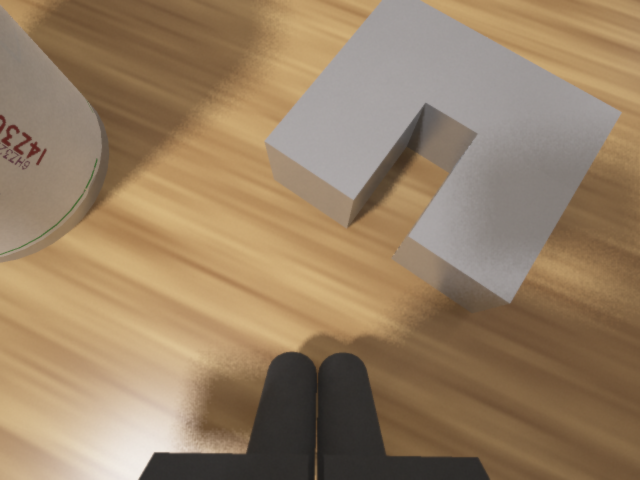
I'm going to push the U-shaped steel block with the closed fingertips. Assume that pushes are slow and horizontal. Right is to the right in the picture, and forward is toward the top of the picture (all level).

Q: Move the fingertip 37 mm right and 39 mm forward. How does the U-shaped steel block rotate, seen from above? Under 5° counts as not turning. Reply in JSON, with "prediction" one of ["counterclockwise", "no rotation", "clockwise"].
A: {"prediction": "counterclockwise"}
